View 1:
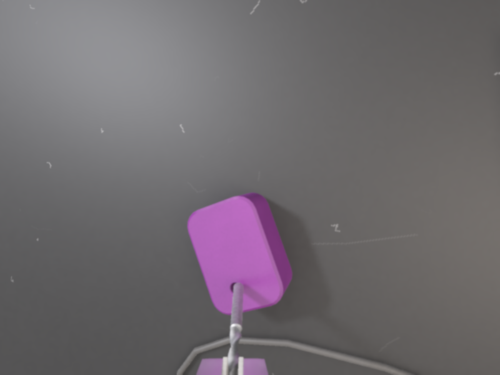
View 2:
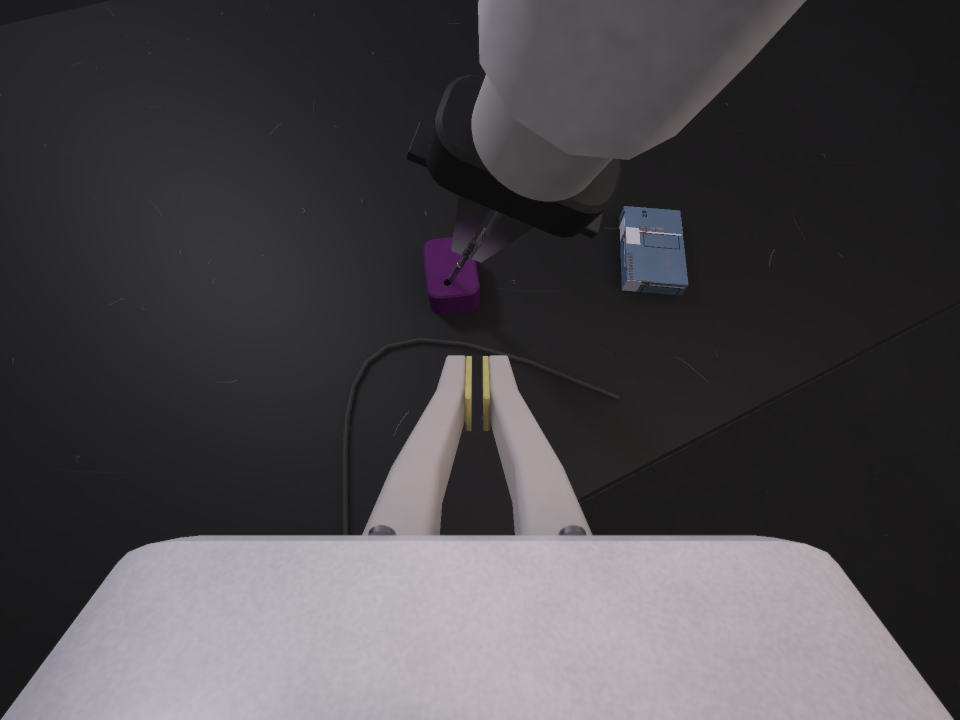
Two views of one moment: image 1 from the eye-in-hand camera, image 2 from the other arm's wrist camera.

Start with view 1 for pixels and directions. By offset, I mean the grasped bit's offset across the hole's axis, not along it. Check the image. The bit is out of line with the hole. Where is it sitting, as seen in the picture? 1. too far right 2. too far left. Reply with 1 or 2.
1
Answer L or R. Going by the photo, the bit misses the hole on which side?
R
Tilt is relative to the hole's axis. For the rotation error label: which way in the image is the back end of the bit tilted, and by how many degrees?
Right, 18°
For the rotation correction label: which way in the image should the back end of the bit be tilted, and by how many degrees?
Left, 18°
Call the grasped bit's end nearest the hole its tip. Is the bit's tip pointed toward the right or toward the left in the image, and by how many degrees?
Toward the left, 18°
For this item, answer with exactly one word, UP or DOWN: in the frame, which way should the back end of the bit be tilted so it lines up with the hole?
UP
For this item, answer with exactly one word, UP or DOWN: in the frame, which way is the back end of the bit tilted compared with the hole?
DOWN
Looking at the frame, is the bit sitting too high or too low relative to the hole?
Too high
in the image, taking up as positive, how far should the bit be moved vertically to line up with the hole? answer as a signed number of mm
-1.9 mm
